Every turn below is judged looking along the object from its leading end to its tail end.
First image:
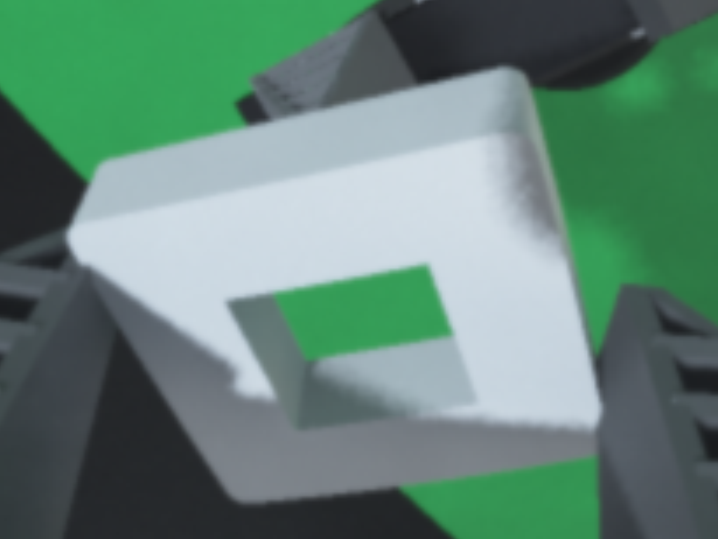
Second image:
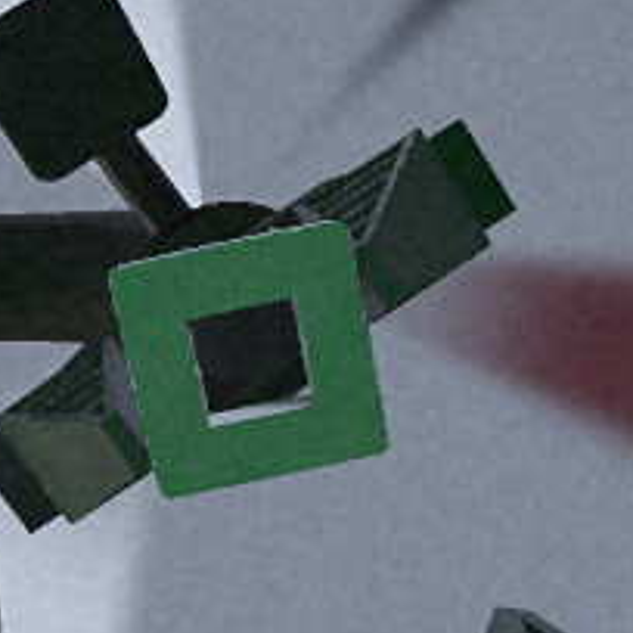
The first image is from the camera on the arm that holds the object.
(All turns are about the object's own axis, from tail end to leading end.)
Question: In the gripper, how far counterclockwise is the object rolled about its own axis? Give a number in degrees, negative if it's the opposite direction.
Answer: -22
